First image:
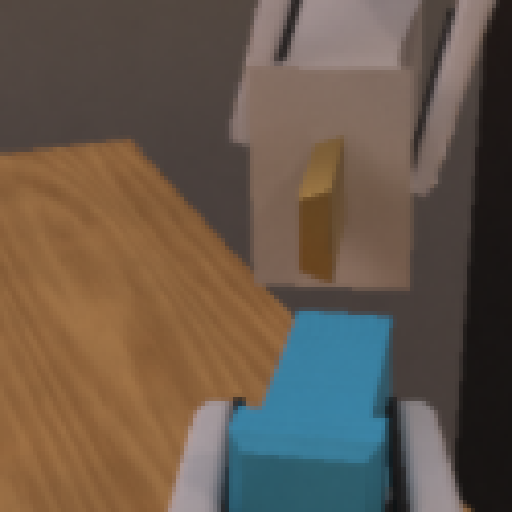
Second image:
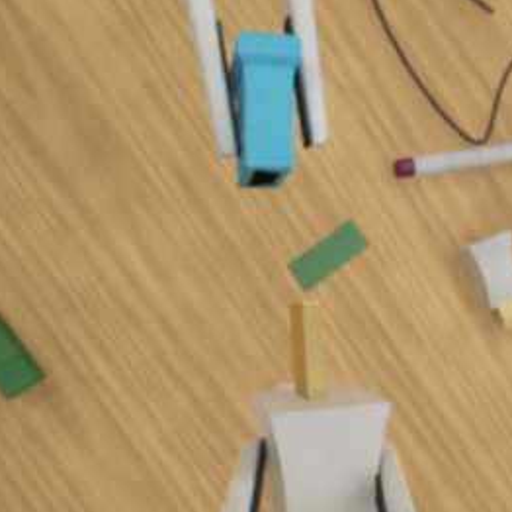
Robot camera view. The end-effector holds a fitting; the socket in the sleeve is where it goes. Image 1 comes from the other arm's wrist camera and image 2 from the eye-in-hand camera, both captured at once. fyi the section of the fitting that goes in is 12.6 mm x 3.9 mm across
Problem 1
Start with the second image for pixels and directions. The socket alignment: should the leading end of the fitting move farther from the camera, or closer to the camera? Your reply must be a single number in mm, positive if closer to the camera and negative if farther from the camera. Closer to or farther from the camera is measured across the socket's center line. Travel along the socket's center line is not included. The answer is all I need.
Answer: -4.4

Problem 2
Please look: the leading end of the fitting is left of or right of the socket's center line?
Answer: Right

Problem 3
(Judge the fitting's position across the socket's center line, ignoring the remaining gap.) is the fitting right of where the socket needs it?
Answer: yes

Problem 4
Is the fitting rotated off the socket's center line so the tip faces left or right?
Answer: Left

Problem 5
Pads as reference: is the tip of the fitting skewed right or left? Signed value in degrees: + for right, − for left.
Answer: -4

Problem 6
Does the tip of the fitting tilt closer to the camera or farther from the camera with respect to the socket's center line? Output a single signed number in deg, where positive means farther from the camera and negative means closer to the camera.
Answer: 0

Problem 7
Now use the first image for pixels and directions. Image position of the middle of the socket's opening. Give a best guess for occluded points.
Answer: (344, 396)

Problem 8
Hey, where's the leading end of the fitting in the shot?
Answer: (314, 236)

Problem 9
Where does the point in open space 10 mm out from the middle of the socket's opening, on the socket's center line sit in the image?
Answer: (357, 347)

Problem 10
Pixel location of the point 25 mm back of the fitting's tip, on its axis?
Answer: (335, 162)

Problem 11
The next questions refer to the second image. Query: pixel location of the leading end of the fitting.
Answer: (305, 302)

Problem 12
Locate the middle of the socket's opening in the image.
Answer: (263, 178)

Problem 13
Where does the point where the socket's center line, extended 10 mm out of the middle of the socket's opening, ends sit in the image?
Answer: (264, 228)

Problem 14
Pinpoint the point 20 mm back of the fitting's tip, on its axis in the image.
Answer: (311, 405)

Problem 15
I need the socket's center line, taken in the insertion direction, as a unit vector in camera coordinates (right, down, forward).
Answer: [-0.02, -1.00, 0.01]

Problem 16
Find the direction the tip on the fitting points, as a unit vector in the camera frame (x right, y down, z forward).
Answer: [-0.06, -1.00, 0.01]

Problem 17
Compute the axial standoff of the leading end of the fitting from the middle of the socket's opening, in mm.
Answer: 25.2

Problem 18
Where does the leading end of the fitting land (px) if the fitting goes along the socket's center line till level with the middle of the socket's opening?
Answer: (303, 173)

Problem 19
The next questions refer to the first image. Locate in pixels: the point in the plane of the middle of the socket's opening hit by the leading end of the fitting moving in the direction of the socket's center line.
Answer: (274, 339)
